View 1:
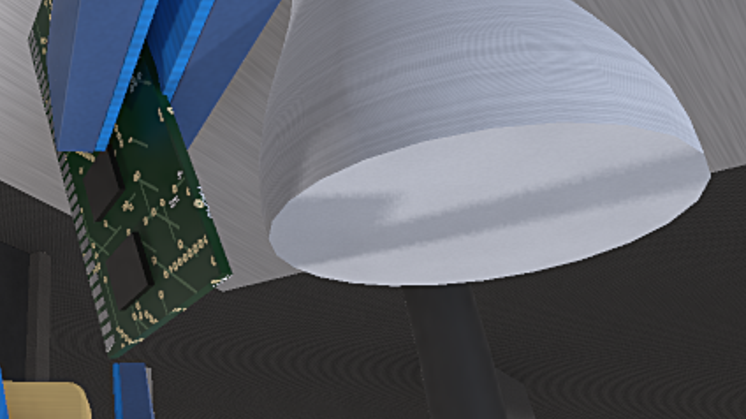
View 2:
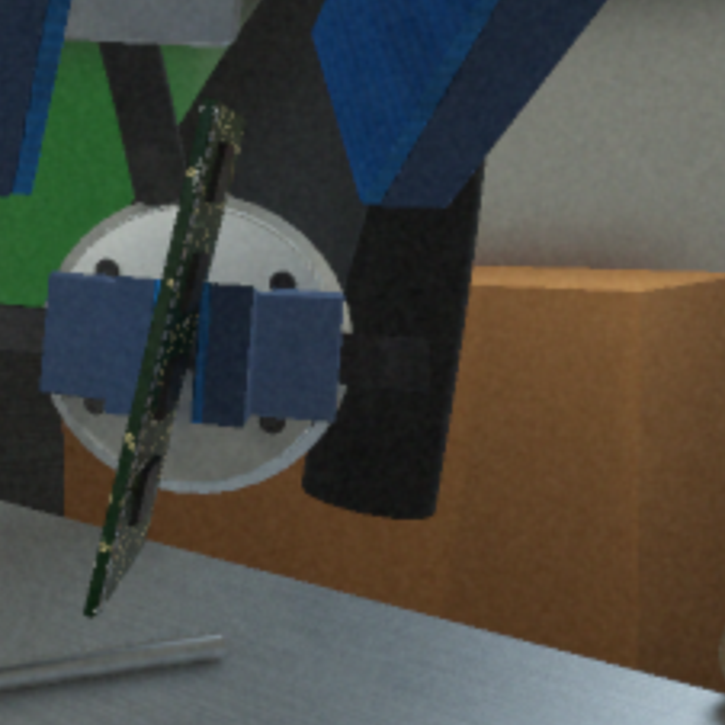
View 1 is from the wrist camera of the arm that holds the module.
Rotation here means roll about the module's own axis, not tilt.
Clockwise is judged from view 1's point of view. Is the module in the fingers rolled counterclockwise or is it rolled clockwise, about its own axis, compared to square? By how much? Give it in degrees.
9° counterclockwise
